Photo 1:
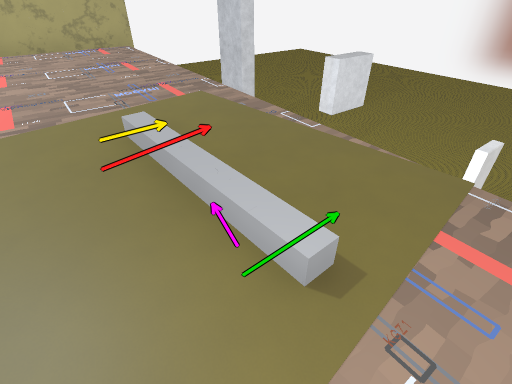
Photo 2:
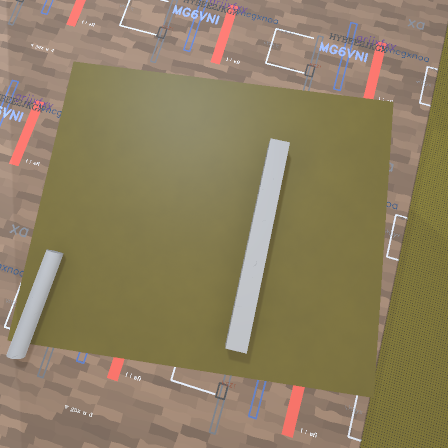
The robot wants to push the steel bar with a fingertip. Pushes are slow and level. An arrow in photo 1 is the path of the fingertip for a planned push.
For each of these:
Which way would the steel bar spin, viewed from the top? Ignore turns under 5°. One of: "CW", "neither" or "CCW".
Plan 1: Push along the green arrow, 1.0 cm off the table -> CCW
